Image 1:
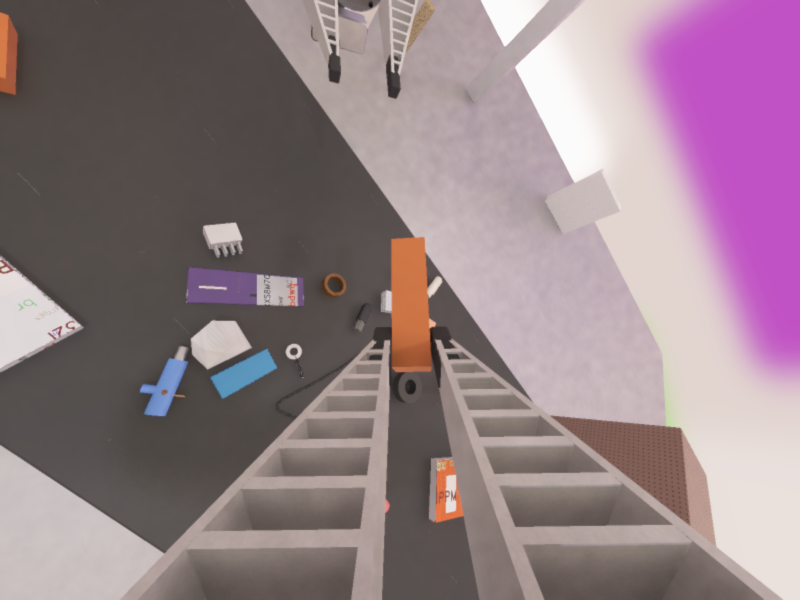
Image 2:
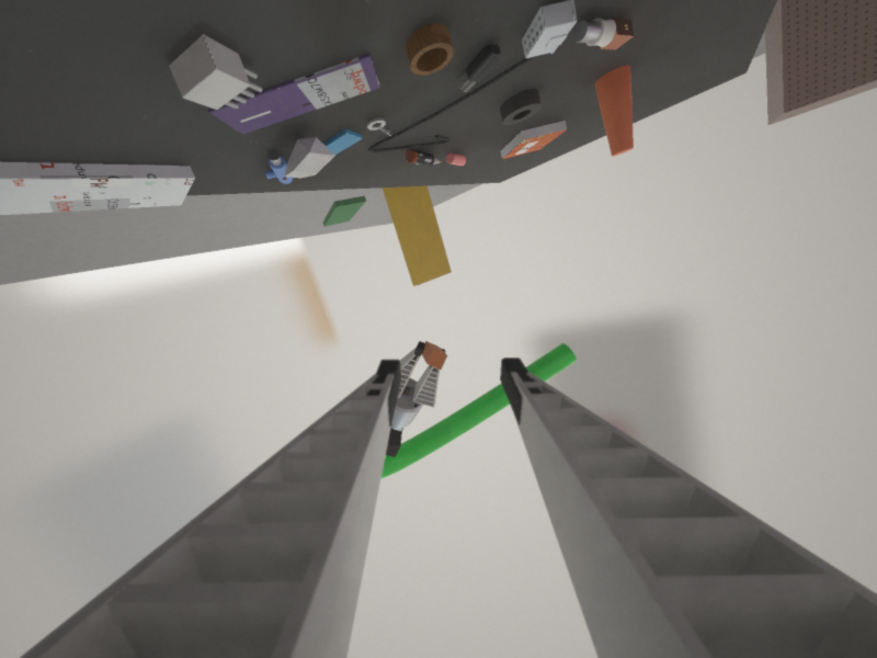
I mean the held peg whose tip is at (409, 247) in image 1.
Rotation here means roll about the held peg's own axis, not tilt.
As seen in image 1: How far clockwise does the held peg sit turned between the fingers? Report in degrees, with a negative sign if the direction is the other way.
-5
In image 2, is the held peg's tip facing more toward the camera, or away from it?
Toward
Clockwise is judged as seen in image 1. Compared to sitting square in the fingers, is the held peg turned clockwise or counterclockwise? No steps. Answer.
Counterclockwise
